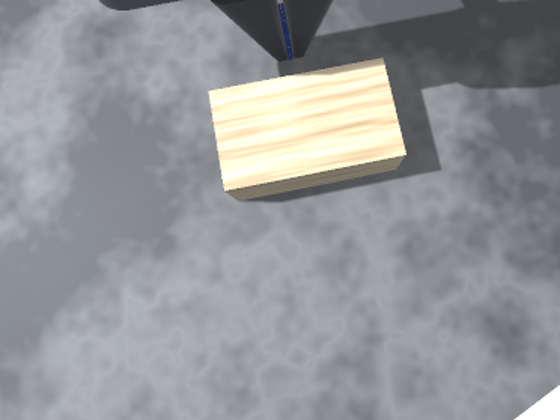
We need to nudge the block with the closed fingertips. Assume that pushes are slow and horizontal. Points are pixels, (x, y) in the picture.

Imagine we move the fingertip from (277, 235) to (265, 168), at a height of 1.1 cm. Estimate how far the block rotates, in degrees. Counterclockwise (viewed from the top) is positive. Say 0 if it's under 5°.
-20
